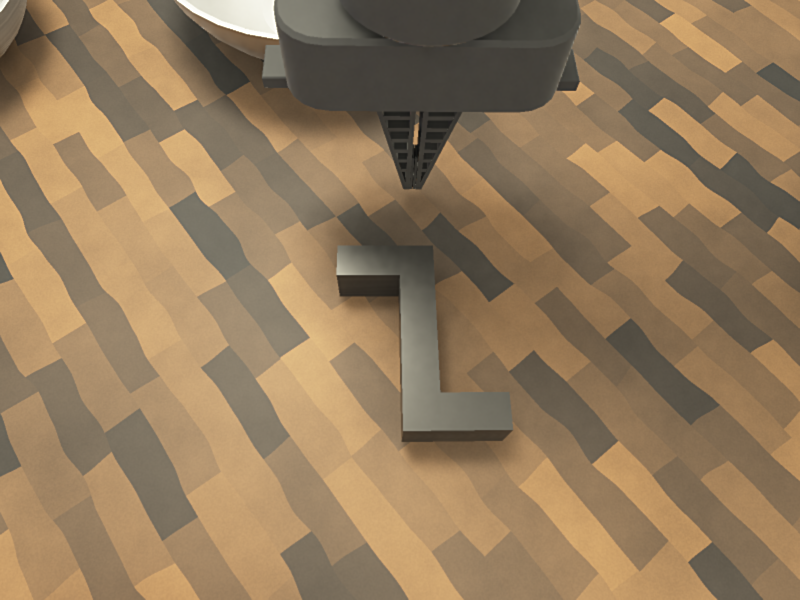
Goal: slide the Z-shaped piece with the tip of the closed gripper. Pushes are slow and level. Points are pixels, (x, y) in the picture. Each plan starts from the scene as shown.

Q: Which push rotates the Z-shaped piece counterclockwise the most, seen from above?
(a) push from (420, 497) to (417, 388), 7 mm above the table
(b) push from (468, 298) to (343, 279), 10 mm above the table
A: (b)
